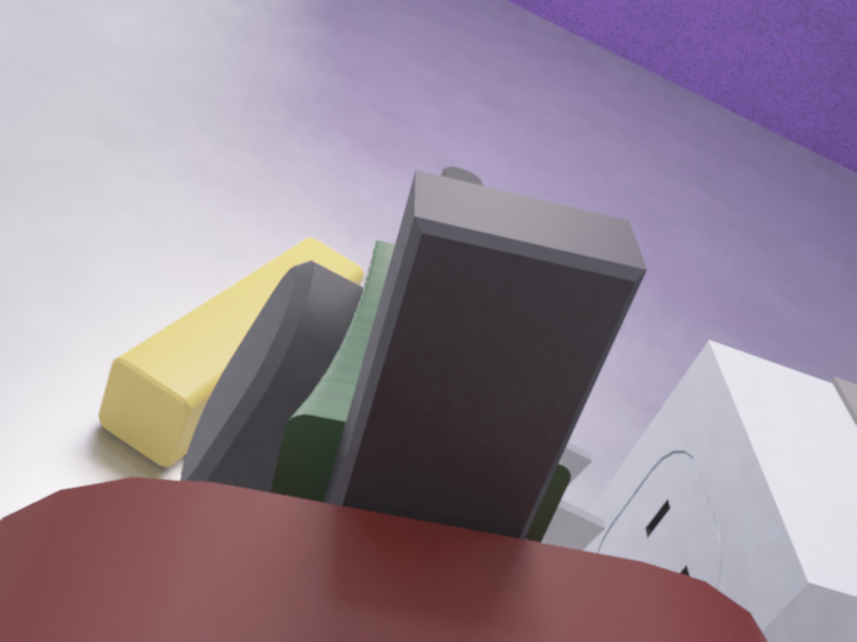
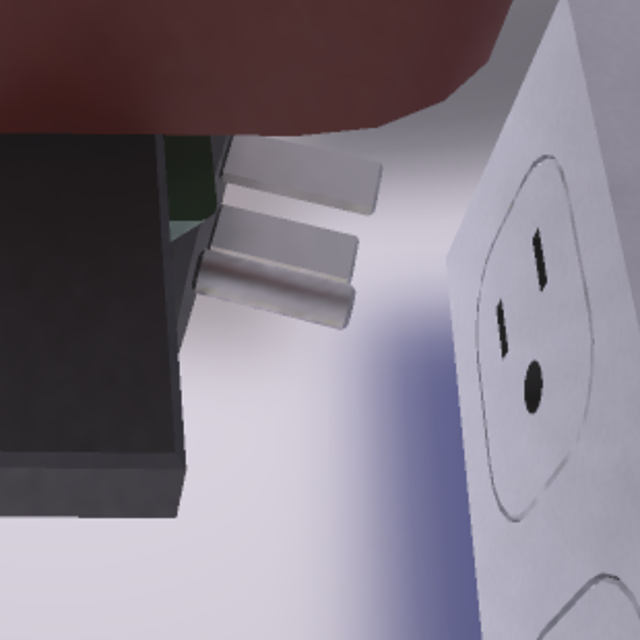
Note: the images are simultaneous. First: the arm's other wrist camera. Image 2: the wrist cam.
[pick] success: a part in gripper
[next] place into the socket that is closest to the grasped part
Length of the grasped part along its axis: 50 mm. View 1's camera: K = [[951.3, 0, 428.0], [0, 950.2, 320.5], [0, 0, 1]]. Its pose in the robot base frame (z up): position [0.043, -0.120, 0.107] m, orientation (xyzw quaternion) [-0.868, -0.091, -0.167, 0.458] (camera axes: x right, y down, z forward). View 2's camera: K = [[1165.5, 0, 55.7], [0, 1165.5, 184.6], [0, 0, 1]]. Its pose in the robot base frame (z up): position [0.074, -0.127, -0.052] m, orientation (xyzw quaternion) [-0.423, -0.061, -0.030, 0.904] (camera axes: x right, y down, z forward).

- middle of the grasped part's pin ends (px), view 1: [563, 526]
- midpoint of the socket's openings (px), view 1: [648, 573]
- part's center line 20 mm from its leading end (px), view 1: [440, 469]
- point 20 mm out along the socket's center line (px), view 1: [525, 537]
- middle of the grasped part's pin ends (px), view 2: [359, 264]
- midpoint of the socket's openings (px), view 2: [526, 336]
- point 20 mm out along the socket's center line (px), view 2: [327, 314]
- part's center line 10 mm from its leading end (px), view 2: [265, 241]
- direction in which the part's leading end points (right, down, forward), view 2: [0.95, 0.23, -0.20]
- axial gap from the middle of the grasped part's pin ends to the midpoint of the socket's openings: 17 mm
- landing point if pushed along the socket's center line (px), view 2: [525, 282]
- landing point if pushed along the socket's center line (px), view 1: [670, 558]
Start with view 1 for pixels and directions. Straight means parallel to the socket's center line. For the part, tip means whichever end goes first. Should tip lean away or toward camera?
toward
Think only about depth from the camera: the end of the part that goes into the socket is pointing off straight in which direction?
Away from the camera
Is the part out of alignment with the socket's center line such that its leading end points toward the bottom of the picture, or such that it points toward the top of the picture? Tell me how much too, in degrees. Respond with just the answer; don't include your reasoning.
7 degrees down
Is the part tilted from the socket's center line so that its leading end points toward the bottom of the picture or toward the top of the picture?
down
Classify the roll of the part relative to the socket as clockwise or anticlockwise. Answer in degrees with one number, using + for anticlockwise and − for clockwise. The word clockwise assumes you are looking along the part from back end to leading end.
0
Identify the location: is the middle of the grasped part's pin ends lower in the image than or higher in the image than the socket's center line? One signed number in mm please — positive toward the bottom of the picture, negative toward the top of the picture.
-3
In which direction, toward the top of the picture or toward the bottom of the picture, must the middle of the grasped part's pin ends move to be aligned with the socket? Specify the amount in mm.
3 mm down
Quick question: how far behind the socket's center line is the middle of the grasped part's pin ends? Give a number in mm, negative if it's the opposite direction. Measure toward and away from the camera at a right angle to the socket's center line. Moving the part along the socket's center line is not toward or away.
-5
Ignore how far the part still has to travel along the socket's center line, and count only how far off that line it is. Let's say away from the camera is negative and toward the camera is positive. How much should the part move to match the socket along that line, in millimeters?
-5 mm
